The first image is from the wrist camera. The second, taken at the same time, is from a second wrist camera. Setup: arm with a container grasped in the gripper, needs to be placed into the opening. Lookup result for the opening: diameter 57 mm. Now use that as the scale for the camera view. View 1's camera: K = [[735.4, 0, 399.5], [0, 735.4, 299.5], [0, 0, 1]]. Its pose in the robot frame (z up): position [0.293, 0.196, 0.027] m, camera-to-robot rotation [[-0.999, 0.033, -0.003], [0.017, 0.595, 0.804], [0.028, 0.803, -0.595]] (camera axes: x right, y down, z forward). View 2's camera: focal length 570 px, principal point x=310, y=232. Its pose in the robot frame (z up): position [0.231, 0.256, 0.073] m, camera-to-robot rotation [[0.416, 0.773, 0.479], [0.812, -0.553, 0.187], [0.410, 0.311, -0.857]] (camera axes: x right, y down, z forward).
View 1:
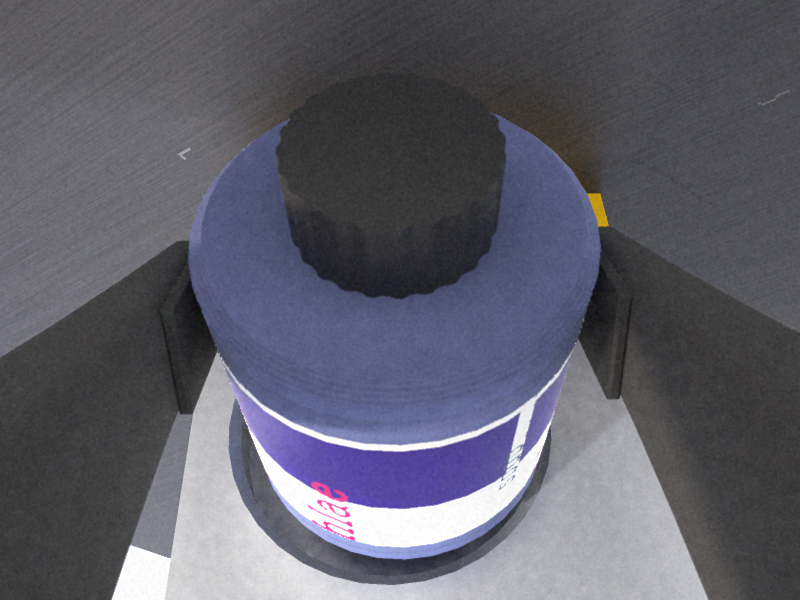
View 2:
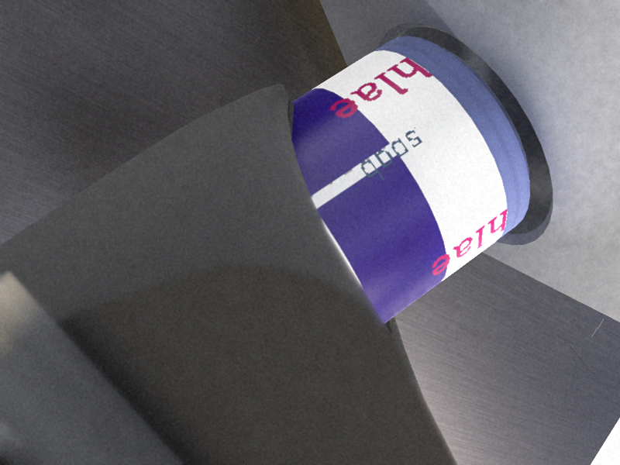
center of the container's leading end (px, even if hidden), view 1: x=400, y=421
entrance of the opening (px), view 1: x=389, y=419
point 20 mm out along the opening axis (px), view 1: x=386, y=364
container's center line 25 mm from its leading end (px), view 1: x=398, y=350
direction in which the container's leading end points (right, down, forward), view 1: [0.02, 0.59, 0.80]
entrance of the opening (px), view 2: x=452, y=141
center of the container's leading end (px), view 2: x=451, y=134
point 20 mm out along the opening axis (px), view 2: x=388, y=185
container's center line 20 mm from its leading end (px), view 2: x=385, y=179
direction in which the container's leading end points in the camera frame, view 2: [0.81, -0.55, 0.19]
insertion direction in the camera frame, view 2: [0.81, -0.55, 0.19]
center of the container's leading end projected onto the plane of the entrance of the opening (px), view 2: x=451, y=134
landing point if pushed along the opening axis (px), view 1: x=400, y=421

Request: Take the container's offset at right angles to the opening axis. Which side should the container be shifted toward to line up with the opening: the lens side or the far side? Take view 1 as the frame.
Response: the far side

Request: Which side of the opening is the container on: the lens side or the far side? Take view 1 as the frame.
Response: the lens side

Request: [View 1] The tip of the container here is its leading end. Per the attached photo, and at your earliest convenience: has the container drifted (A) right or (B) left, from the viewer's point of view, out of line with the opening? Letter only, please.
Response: A

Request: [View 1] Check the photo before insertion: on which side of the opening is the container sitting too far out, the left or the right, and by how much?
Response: The right, 2.1 mm

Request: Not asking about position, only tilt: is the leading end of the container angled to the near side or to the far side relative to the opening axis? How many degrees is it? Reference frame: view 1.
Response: 0°
